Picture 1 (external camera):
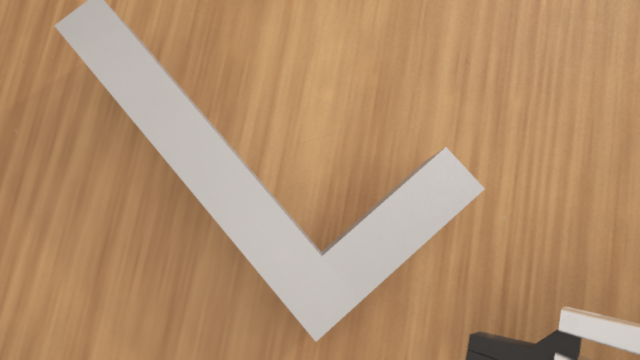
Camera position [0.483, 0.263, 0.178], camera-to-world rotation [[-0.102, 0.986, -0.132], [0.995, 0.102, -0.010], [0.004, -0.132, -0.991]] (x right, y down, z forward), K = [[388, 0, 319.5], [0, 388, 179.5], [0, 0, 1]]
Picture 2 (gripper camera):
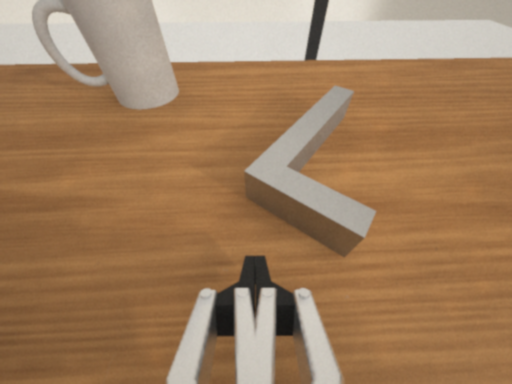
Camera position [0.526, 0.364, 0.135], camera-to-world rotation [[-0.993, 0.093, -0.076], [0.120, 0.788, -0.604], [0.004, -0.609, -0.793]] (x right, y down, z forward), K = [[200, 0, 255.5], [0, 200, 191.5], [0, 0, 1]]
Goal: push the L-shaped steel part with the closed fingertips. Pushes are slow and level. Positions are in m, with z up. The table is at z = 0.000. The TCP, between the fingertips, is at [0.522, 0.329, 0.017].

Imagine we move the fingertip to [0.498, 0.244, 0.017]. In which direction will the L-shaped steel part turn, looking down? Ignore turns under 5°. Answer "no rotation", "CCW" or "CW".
CW

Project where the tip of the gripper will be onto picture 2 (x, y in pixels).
[272, 162]

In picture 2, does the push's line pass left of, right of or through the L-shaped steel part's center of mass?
Left of it

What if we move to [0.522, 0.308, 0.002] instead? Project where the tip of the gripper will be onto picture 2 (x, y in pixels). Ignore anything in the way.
[251, 244]

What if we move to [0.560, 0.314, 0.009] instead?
[193, 254]

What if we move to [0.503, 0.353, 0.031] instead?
[302, 308]
